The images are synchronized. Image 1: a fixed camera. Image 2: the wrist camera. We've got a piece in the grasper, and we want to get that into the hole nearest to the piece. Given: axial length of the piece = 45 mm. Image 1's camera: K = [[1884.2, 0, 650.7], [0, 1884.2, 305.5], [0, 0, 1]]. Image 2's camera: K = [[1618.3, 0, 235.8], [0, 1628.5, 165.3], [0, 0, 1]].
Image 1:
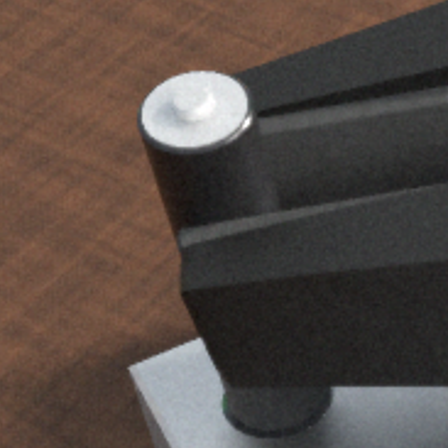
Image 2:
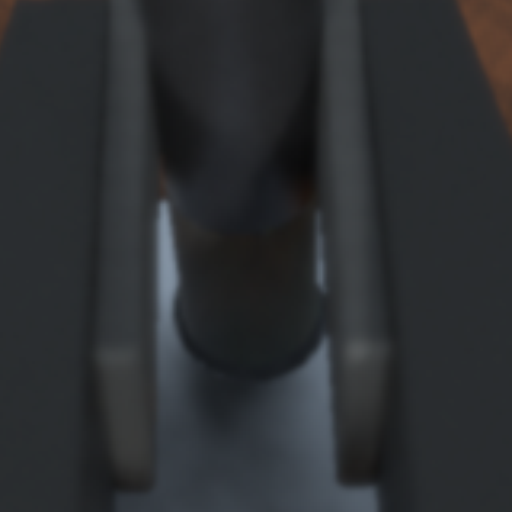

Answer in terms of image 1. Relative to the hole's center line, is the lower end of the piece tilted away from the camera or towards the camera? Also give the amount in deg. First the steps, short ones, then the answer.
If it were straight, the piece would be seen about 43° from end-on
It's seen about 37° from end-on
Its rear end leans 43 - 37 = 6° towards the camera, so its lower end points away from the camera
Answer: Away, 6°
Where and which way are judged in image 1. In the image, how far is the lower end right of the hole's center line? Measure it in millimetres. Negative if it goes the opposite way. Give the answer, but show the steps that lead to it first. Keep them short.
Lower end at x=277, y=392, hole at x=278, y=396
Gap along the axis ≈ 0.6 mm
Pushed straight in, it lands at x=278, y=396
Its miss has a component of 0.2 px left
Scale that way ≈ 9.38 px/mm
Offset = 0.2 / 9.38 = 0.0 mm
Answer: 0.0
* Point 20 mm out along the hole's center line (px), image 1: x=244, y=265
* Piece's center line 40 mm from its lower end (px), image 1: x=203, y=139
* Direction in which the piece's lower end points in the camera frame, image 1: [0.01, 0.62, 0.79]
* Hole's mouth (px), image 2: x=250, y=311
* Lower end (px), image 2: x=250, y=307
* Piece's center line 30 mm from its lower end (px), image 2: x=234, y=66
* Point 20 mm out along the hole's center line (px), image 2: x=272, y=163
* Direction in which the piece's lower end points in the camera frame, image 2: [0.04, 0.56, 0.82]
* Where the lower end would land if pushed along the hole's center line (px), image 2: x=249, y=311
